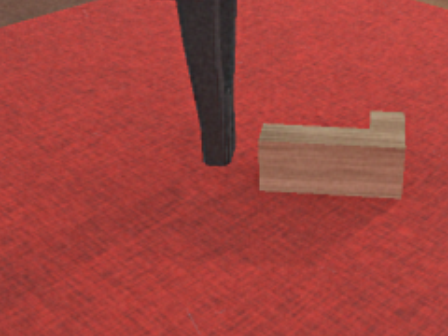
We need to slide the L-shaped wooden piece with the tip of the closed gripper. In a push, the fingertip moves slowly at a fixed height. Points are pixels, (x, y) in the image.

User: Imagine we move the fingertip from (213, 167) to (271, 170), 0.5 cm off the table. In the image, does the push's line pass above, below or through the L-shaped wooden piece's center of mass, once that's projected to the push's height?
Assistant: Through it

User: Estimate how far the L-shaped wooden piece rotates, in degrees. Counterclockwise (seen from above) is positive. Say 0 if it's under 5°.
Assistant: 0
